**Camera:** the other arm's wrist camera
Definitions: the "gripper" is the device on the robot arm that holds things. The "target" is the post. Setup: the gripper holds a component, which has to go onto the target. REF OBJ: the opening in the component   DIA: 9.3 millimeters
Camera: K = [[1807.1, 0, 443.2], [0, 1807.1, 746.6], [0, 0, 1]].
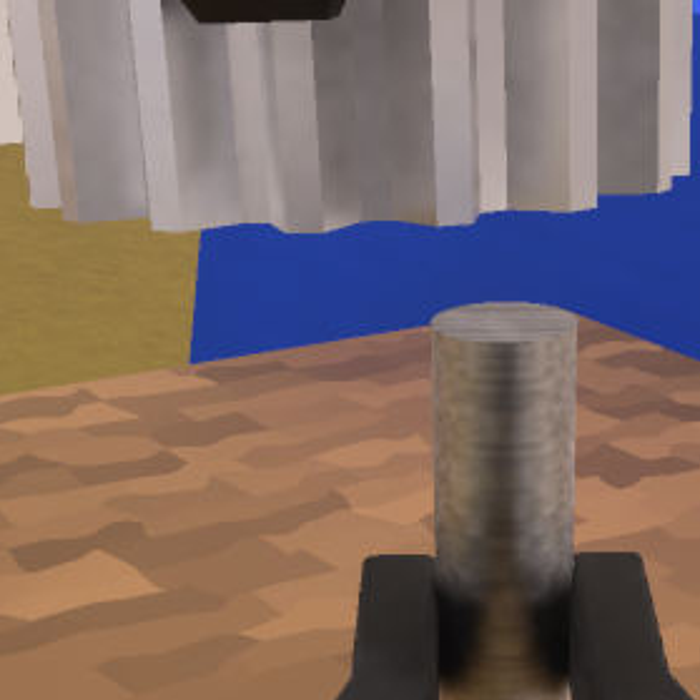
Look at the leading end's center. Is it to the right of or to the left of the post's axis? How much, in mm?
7.6 mm left
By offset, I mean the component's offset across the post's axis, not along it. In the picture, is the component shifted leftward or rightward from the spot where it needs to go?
It's shifted leftward.
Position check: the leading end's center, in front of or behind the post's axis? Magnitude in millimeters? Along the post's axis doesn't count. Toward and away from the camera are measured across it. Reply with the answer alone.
4.2 mm in front
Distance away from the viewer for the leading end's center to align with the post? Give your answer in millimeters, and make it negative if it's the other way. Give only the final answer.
4.2
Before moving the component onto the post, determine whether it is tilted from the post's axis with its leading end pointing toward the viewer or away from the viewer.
Toward
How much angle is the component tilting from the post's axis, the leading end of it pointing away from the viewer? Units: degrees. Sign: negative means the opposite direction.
-4
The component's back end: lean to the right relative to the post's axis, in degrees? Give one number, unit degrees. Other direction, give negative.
-1
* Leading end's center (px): [361, 180]
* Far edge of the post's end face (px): [501, 302]
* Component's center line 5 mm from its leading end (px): [355, 78]
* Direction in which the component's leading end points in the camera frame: [0.04, 0.91, 0.42]
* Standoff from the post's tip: 8.7 mm
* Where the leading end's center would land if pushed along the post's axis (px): [367, 345]
